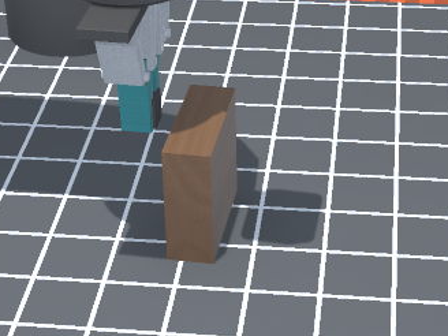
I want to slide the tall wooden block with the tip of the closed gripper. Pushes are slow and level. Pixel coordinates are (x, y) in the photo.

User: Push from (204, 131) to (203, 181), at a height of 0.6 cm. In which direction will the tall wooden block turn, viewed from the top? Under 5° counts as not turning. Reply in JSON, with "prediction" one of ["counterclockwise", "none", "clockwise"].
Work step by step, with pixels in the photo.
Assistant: In the photo, it goes mostly down.
The center of mass is at (201, 172). Projected to the push's height, it's at (203, 214).
The push's line passes through the center of mass.
Pushing down, through the center of mass, slides it with almost no turn.
Answer: {"prediction": "none"}
